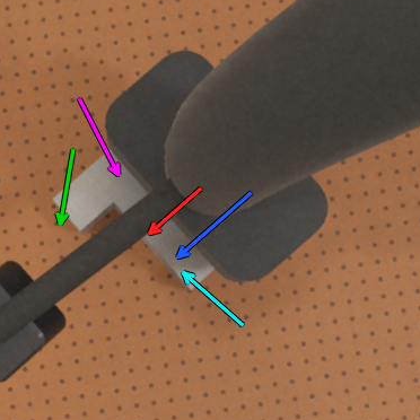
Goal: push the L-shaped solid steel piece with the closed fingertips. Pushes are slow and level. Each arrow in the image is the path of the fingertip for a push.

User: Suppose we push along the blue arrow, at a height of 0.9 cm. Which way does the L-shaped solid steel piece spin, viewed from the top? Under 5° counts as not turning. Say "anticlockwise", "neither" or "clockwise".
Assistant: clockwise
